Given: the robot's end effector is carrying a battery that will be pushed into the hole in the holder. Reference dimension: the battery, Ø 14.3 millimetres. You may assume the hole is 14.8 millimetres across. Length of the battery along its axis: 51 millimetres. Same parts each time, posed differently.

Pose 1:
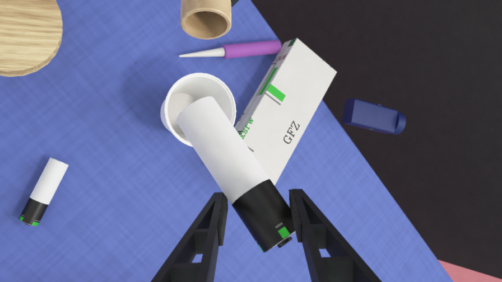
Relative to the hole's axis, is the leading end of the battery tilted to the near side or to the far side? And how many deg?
3.6 degrees to the near side
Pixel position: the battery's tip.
(194, 109)
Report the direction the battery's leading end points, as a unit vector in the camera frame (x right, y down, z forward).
[-0.56, -0.80, 0.21]

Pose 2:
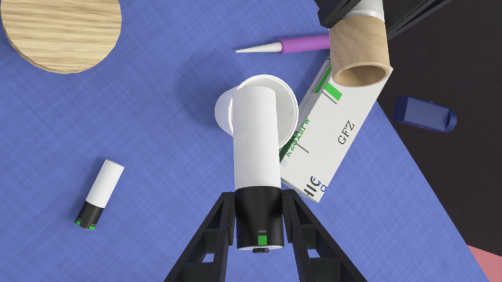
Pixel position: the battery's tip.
(253, 93)
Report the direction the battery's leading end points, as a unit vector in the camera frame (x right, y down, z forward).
[-0.04, -0.95, 0.30]

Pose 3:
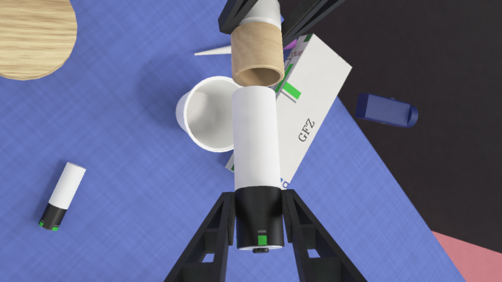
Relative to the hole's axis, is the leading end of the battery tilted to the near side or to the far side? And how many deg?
0.0 degrees
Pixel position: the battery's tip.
(253, 93)
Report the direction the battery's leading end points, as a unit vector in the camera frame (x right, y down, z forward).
[-0.04, -0.95, 0.30]

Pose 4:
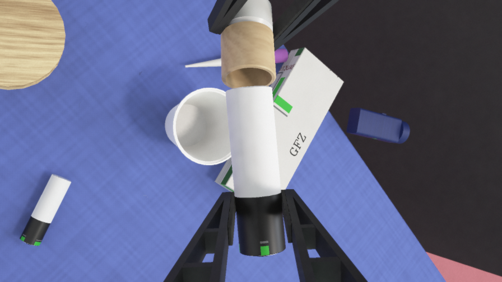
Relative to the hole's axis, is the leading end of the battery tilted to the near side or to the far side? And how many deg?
20.4 degrees to the near side
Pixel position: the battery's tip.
(248, 88)
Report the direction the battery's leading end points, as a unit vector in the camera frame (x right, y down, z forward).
[-0.09, -1.00, 0.00]

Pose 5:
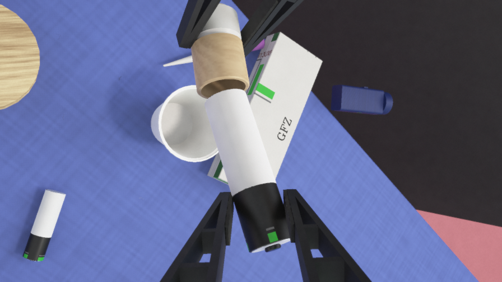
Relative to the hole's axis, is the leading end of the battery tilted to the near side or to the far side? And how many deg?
1.0 degrees to the far side
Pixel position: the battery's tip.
(225, 98)
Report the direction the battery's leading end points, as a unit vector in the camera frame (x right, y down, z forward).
[-0.30, -0.90, 0.31]

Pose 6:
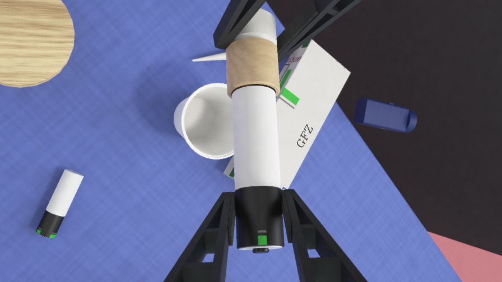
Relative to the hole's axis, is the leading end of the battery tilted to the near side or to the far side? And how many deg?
0.0 degrees
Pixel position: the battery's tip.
(253, 93)
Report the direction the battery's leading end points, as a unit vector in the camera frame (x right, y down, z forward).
[-0.04, -0.95, 0.30]

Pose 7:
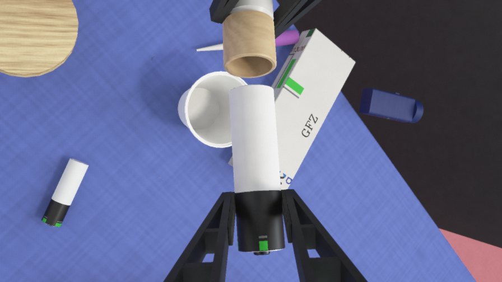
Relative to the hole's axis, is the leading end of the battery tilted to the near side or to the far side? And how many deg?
8.2 degrees to the near side
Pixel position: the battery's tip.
(251, 90)
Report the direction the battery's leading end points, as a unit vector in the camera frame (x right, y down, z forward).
[-0.06, -0.98, 0.17]

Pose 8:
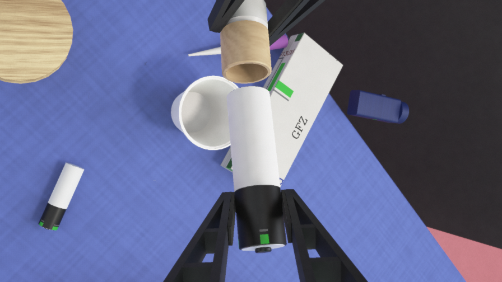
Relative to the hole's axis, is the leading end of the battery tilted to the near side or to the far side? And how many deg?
1.0 degrees to the far side
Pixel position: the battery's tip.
(248, 94)
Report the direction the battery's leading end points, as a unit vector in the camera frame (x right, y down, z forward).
[-0.09, -0.94, 0.32]
